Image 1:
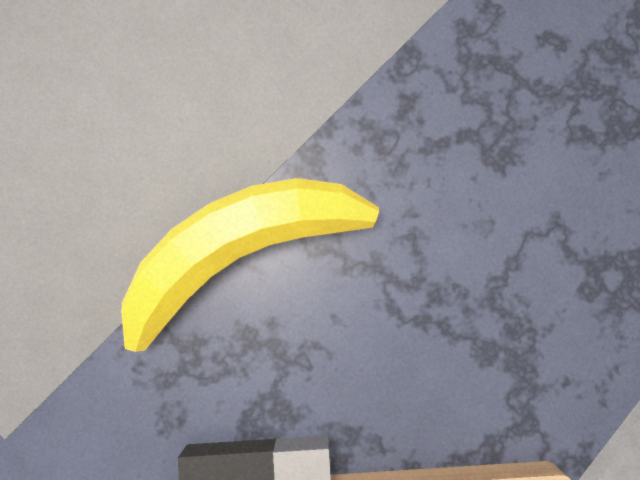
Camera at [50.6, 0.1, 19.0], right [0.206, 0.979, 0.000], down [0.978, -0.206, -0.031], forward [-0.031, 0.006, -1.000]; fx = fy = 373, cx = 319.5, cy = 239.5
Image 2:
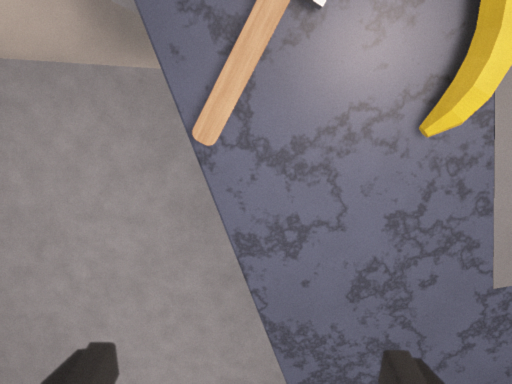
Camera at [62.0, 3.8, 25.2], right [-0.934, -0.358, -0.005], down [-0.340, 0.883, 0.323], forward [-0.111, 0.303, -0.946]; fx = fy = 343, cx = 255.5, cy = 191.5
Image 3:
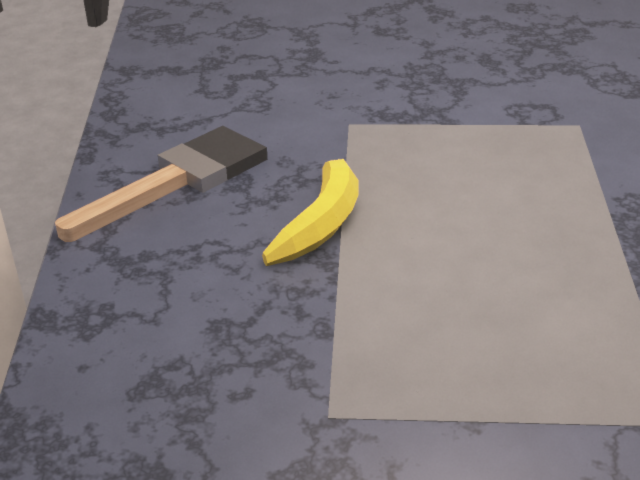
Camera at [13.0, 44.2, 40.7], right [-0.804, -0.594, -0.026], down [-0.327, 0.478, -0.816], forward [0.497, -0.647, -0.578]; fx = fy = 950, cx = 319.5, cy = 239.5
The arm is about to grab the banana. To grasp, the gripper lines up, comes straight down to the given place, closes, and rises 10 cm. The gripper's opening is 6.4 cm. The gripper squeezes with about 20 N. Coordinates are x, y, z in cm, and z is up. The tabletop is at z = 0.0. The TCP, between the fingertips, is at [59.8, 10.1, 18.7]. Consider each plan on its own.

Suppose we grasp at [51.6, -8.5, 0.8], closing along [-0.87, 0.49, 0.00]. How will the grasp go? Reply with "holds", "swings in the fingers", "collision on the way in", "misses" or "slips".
collision on the way in

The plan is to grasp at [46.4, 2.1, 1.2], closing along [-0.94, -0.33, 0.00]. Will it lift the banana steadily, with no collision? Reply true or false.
false
